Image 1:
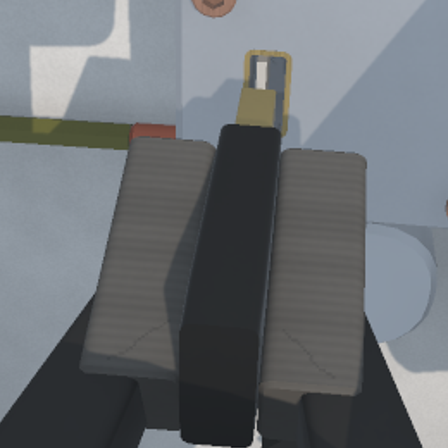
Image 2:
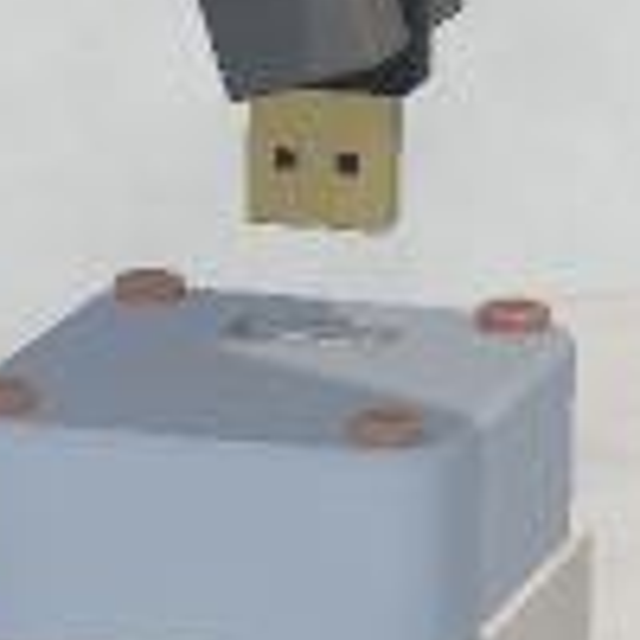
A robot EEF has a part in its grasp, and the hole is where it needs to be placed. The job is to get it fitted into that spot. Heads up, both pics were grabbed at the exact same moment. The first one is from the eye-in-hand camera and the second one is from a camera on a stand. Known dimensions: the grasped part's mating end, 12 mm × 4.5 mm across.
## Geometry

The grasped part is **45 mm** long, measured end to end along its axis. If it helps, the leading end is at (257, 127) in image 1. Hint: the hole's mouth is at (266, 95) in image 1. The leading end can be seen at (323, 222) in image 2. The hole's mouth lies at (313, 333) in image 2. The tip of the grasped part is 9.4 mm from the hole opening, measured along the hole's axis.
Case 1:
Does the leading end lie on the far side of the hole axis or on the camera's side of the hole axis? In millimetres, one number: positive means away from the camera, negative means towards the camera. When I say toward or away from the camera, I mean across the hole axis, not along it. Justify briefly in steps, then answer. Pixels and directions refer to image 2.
Image 2: leading end at (323, 222), hole at (313, 333)
Image 1: leading end at (257, 127), hole at (266, 95)
Let g be the gap along the axis, d the offset away from image 2's camera, and s the offset to the right in image 2
s ≈ 0.6 mm
In image 2 it looks 9.2 mm out along the axis: 0.97 g + 0.24 d = 9.2
In image 1 it looks -0.6 mm across the axis (right is positive): -0.94 d - 0.35 s = -0.6
Solving: g = 9.4 mm, d = 0.4 mm
Answer: 0.4

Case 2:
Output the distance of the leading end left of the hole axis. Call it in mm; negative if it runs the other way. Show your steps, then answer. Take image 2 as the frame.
Leading end at (323, 222), hole at (313, 333)
Gap along the axis ≈ 9.4 mm
Pushed straight in, it lands at (320, 331)
Its miss has a component of 7.2 px right
Scale that way ≈ 12.15 px/mm
Offset = 7.2 / 12.15 = 0.6 mm
Answer: -0.6
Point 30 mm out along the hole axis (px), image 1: (247, 227)
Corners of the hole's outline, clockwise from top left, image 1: (250, 54), (286, 57), (281, 133), (247, 131)
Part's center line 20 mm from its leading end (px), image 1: (243, 220)
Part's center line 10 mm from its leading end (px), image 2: (325, 105)
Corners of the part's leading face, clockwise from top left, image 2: (245, 223), (261, 211), (400, 222), (386, 234)
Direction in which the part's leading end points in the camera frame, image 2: [-0.06, 0.98, 0.19]
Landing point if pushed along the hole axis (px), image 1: (262, 92)
